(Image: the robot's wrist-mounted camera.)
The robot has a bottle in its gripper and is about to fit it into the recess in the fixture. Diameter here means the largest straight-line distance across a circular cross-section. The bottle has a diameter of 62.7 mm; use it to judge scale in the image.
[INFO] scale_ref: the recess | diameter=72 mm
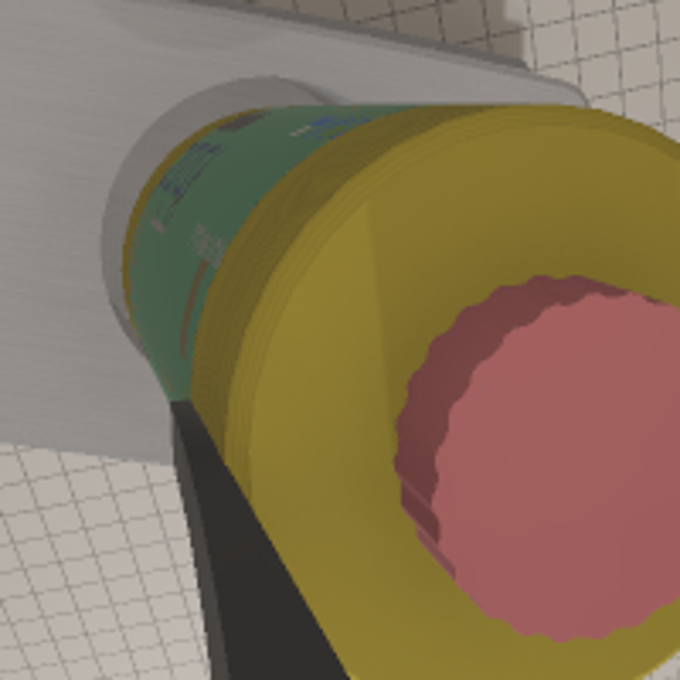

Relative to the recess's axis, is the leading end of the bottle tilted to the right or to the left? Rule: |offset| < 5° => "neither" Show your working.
Leading end at [278, 266]
50 mm back along its center line: [339, 304]
If it were straight, that would be at [345, 321]
The difference has a component of 6.9 px to the left
At about 6.0 px/mm, that's 6.9 / 6.0 = 1.2 mm
Its back end leans asin(1.2 / 50) = 1° that way, so its leading end points to the right
So: neither
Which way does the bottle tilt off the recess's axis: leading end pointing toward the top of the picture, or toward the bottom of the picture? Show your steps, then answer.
Leading end at [278, 266]
50 mm back along its center line: [339, 304]
If it were straight, that would be at [345, 321]
The difference has a component of 17.3 px toward the top of the picture
At about 6.19 px/mm, that's 17.3 / 6.19 = 2.8 mm
Its back end leans asin(2.8 / 50) = 3° that way, so its leading end points toward the bottom of the picture
So: Down
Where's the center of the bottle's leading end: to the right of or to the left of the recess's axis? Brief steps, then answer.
Leading end at [278, 266], recess at [267, 245]
Gap along the axis ≈ 21.4 mm
Pushed straight in, it lands at [257, 248]
Its miss has a component of 10.1 px to the left
Scale that way ≈ 4.55 px/mm
Offset = 10.1 / 4.55 = 2.2 mm
So: Left
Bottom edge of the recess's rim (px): [259, 407]
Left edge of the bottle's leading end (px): [131, 264]
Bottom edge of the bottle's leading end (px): [272, 411]
